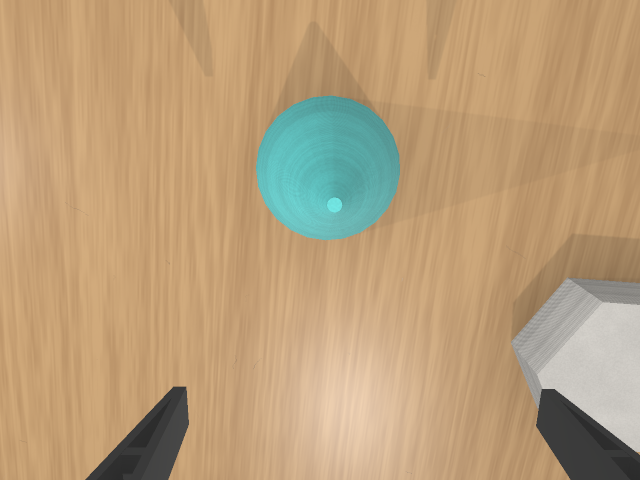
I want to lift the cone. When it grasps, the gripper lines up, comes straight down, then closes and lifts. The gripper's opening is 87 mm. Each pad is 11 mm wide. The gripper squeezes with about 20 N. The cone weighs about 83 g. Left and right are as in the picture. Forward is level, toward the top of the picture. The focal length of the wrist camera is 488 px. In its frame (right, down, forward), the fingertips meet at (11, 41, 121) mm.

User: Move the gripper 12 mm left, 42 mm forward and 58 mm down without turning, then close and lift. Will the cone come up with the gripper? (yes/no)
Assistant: yes
